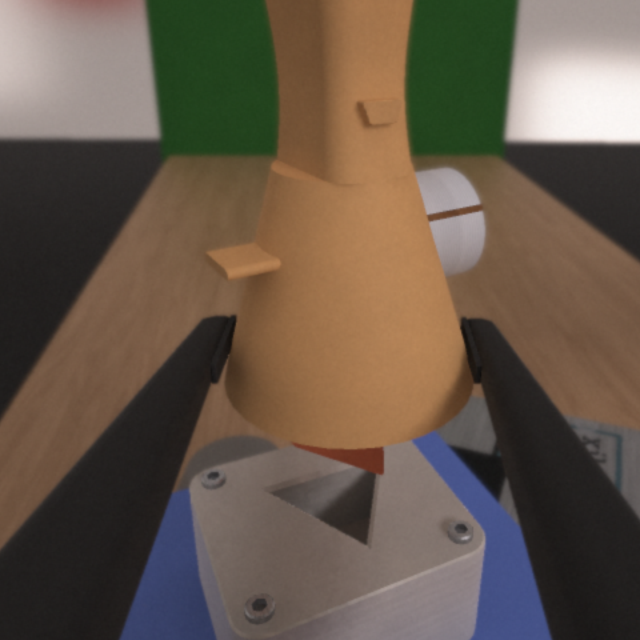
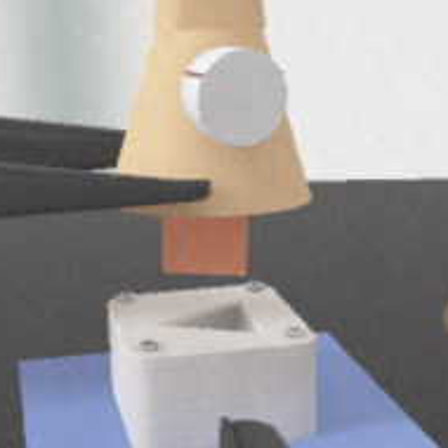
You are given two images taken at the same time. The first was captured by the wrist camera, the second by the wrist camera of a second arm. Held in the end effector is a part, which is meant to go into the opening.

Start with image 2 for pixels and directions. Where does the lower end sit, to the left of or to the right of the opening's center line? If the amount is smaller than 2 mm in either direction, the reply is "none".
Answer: left

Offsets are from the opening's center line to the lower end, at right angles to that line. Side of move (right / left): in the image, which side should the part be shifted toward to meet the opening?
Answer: Right

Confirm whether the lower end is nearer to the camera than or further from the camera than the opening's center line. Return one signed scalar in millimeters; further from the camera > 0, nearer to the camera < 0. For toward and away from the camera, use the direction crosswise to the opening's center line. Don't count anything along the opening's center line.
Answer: -2.6

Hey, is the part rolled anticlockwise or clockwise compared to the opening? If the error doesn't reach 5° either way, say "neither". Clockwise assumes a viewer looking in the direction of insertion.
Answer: anticlockwise

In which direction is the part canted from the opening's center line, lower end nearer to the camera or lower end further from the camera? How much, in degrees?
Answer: 2° nearer

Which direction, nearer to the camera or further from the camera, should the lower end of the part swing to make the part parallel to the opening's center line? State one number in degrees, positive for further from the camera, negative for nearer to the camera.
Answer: 2

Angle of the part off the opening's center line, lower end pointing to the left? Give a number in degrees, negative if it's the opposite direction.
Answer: 1

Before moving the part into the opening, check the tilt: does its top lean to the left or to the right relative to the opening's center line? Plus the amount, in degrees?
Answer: 1° right
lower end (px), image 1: x=352, y=444
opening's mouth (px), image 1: x=338, y=493
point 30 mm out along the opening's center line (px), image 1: x=338, y=379
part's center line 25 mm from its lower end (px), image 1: x=348, y=340
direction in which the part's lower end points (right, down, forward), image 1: [-0.01, 0.92, 0.39]
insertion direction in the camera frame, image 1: [-0.04, 0.92, 0.40]
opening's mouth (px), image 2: x=220, y=319
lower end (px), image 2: x=209, y=268
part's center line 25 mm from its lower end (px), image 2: x=209, y=173
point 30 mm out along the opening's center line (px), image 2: x=217, y=209
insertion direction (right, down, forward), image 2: [0.04, 0.94, 0.34]
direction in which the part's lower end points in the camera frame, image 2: [0.02, 0.95, 0.31]
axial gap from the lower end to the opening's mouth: 15.0 mm
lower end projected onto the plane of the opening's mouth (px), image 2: x=210, y=322
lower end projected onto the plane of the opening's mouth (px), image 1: x=351, y=499
